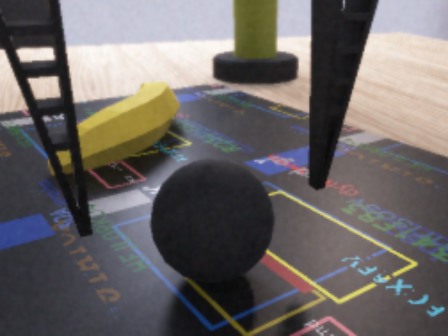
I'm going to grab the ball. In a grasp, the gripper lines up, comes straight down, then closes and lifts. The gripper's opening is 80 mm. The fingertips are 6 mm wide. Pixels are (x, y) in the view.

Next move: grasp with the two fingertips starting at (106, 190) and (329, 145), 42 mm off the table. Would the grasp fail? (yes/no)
yes
